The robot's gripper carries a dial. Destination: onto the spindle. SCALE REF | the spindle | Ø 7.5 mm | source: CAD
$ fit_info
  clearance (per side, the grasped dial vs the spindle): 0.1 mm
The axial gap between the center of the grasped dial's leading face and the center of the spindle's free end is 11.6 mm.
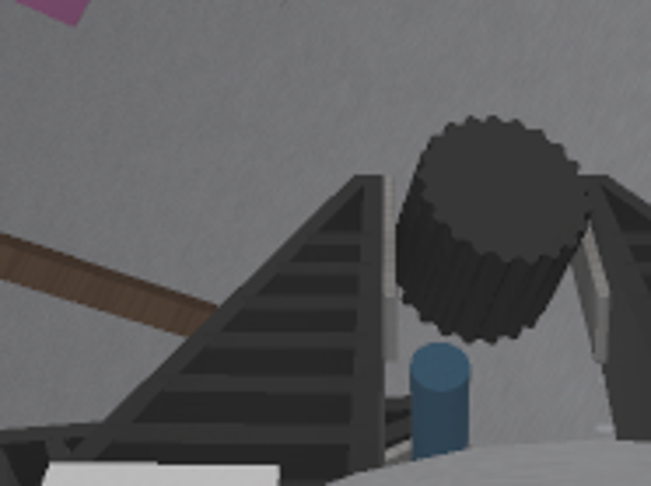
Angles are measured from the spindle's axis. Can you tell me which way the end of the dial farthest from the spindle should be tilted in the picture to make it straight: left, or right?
Left

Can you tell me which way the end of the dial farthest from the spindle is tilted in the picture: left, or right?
Right

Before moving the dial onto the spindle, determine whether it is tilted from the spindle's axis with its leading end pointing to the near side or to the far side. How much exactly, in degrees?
Far side, 9°

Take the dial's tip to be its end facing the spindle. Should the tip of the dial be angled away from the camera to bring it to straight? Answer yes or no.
no

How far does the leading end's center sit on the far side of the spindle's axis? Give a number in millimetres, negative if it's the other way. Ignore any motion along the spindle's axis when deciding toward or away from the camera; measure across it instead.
+5.5
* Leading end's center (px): (469, 269)
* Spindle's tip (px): (440, 366)
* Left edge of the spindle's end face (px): (410, 364)
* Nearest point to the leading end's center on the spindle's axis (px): (440, 301)
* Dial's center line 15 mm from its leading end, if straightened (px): (471, 179)
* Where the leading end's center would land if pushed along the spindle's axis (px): (467, 332)
